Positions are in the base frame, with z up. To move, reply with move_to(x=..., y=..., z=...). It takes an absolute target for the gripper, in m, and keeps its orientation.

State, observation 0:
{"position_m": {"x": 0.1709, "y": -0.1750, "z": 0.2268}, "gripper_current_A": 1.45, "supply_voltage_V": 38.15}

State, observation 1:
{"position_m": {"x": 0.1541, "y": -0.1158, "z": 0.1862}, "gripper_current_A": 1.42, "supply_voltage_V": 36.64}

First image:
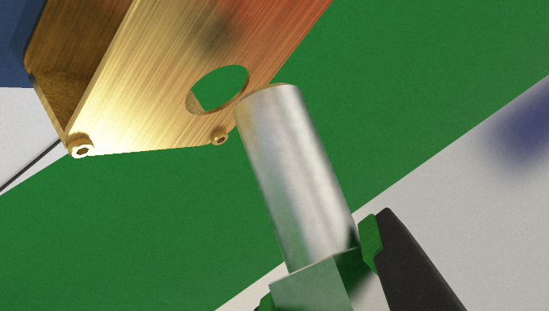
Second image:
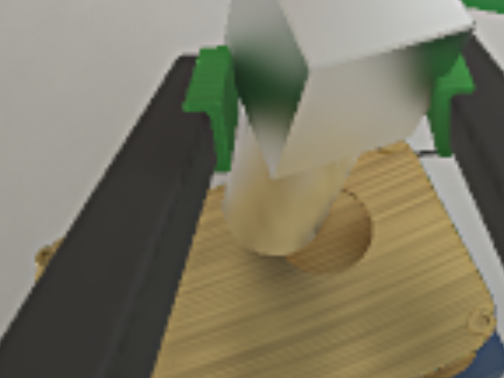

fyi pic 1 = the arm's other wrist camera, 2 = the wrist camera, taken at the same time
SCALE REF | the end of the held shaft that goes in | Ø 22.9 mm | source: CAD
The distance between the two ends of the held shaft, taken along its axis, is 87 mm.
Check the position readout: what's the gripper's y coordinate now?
-0.1158
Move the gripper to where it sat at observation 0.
move_to(x=0.1709, y=-0.1750, z=0.2268)
